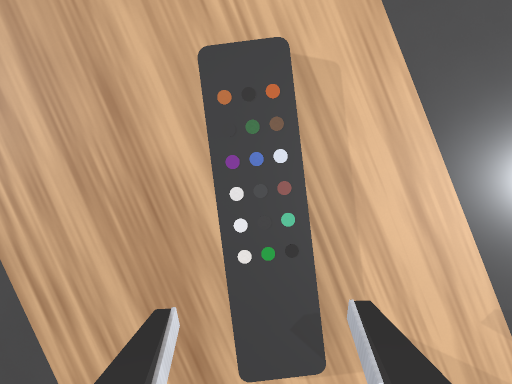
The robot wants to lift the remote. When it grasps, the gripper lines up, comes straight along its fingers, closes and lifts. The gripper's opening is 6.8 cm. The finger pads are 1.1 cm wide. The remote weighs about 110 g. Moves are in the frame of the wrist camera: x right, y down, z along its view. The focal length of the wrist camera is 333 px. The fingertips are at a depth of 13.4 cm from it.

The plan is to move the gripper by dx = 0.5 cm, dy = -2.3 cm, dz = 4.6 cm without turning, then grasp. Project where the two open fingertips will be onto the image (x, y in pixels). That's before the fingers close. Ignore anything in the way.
(206, 242) and (332, 236)

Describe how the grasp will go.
It's held firmly, and lifts cleanly.

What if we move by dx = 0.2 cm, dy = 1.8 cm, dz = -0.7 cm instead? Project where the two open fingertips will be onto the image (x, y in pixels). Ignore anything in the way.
(178, 369) and (357, 361)

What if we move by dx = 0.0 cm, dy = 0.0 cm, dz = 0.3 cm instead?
(179, 313) and (345, 306)
